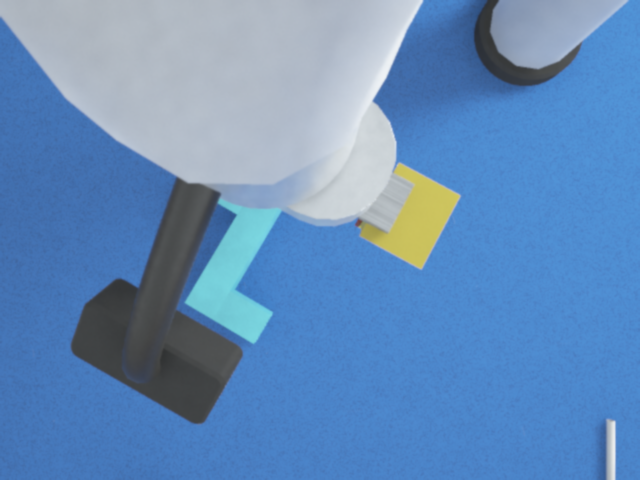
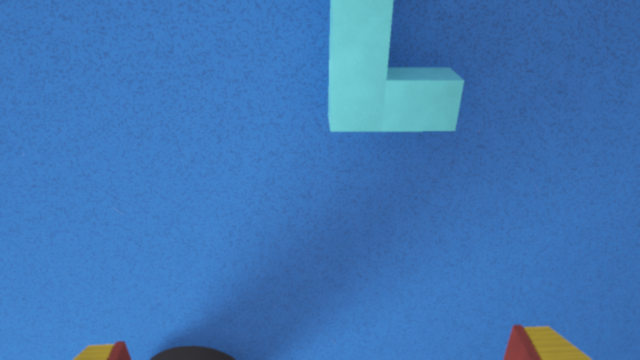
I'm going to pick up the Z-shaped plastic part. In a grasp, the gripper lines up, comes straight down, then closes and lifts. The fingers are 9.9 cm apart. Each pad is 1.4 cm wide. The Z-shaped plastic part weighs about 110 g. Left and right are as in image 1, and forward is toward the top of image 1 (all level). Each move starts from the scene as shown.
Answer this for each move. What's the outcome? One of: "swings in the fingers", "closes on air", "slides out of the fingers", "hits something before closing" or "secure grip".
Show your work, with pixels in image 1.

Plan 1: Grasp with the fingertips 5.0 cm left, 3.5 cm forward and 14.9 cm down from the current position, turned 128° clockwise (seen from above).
Open fingertips: (186, 186) and (291, 141)
Their height above the table: 0.6 cm
Way in: clear.
The fingers overlap it by 1.9 cm from their tips.
They meet a corner or a slope.
That's too steep for friction to hold.
Answer: slides out of the fingers

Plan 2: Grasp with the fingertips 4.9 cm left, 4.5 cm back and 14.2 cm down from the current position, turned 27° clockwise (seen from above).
Open fingertips: (205, 208) and (270, 305)
Their height above the table: 1.3 cm
Way in: a finger hits the Z-shaped plastic part at (263, 311).
Answer: hits something before closing

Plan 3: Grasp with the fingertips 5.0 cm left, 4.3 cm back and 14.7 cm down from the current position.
Open fingertips: (187, 227) and (288, 282)
Their height above the table: 0.8 cm
Way in: clear.
The fingers overlap it by 1.7 cm from their tips.
Width at the pads: 2.7 cm
Once gripped, the pads press on it head-on.
Weight: about 110 g
Center of mass: (236, 253), 0.1 cm horizontally from the middle of where it's gripped
The pads can hold that.
Answer: secure grip

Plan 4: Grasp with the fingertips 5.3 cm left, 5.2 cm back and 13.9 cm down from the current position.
Open fingertips: (181, 236) and (284, 292)
Their height above the table: 1.6 cm
Way in: clear.
The fingers overlap it by 0.8 cm from their tips.
Width at the pads: 2.7 cm
Once gripped, the pads press on it head-on.
Weight: about 110 g
Center of mass: (236, 253), 0.9 cm horizontally from the middle of where it's gripped
The pads can hold that.
Answer: secure grip

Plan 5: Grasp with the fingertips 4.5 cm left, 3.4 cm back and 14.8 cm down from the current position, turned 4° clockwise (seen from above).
Open fingertips: (195, 213) and (292, 274)
Their height above the table: 0.7 cm
Way in: clear.
The fingers overlap it by 1.8 cm from their tips.
Width at the pads: 2.6 cm
Once gripped, the pads press on it head-on.
Weight: about 110 g
Center of mass: (236, 253), 1.0 cm horizontally from the middle of where it's gripped
The pads can hold that.
Answer: secure grip

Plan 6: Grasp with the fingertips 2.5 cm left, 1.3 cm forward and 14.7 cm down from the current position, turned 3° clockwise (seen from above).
Open fingertips: (218, 158) and (316, 219)
Their height above the table: 0.8 cm
Way in: clear.
The fingers overlap it by 1.7 cm from their tips.
They meet a corner or a slope.
That's too steep for friction to hold.
Answer: slides out of the fingers

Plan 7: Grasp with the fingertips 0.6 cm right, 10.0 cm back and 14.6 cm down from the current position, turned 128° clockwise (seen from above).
Open fingertips: (249, 344) and (356, 298)
Their height above the table: 0.9 cm
Way in: clear.
The fingers overlap it by 1.5 cm from their tips.
They meet a corner or a slope.
That's too steep for friction to hold.
Answer: slides out of the fingers

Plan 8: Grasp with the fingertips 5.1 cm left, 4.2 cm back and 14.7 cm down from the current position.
Open fingertips: (185, 225) and (287, 280)
Their height above the table: 0.8 cm
Way in: clear.
The fingers overlap it by 1.6 cm from their tips.
Width at the pads: 2.7 cm
Once gripped, the pads press on it head-on.
Weight: about 110 g
Center of mass: (236, 253), 0.0 cm horizontally from the middle of where it's gripped
The pads can hold that.
Answer: secure grip
